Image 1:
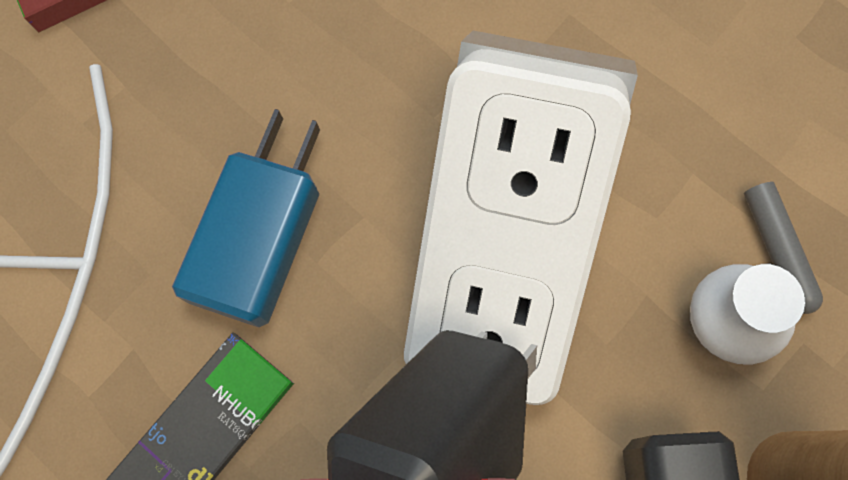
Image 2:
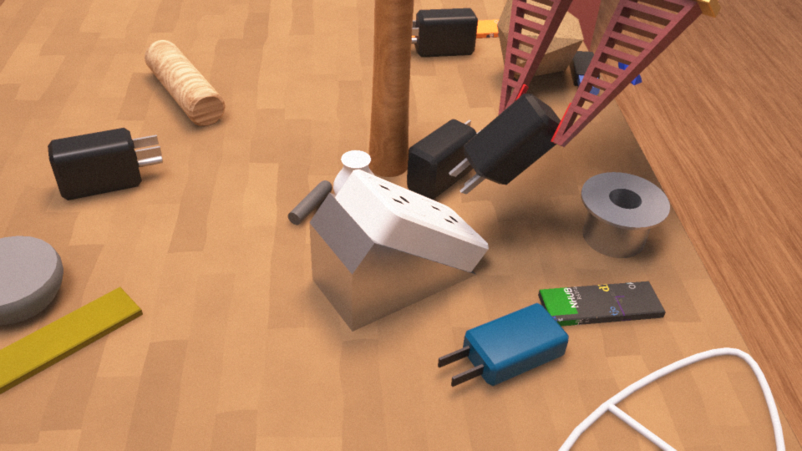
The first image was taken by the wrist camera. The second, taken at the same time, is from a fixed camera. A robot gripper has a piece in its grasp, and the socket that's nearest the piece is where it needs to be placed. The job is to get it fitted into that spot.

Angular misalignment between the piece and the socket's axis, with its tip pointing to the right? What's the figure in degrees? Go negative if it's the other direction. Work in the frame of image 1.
16
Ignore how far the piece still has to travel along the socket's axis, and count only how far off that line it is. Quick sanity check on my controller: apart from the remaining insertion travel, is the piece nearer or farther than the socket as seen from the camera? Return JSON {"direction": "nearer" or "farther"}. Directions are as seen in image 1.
{"direction": "farther"}
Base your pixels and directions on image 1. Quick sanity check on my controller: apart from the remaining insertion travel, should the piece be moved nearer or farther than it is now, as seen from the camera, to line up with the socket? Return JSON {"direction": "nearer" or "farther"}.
{"direction": "nearer"}
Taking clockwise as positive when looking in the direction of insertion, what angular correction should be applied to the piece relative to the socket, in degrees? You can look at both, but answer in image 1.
9°
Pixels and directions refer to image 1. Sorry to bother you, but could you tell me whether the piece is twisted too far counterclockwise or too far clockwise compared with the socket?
Counterclockwise
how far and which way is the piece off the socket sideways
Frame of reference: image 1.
5.7 mm right
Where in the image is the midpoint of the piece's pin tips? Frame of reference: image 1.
(507, 367)
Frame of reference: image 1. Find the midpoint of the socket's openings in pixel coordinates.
(494, 322)
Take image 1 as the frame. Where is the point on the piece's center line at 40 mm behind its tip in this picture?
(432, 462)
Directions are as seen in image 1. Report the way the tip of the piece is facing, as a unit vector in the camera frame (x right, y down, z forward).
[0.46, -0.34, 0.82]
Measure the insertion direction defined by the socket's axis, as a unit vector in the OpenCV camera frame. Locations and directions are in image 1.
[0.20, -0.38, 0.90]
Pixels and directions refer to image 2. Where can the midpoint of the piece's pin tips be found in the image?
(461, 185)
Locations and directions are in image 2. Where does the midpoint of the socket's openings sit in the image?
(447, 216)
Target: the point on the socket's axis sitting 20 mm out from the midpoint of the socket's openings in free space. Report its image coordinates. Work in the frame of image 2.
(468, 188)
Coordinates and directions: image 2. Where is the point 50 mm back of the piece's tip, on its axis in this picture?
(530, 127)
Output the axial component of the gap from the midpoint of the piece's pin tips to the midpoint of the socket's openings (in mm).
18.2 mm
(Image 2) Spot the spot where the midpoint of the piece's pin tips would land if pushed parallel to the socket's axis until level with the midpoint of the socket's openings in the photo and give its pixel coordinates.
(442, 211)
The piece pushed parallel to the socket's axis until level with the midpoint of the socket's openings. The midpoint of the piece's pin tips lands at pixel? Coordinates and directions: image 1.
(515, 331)
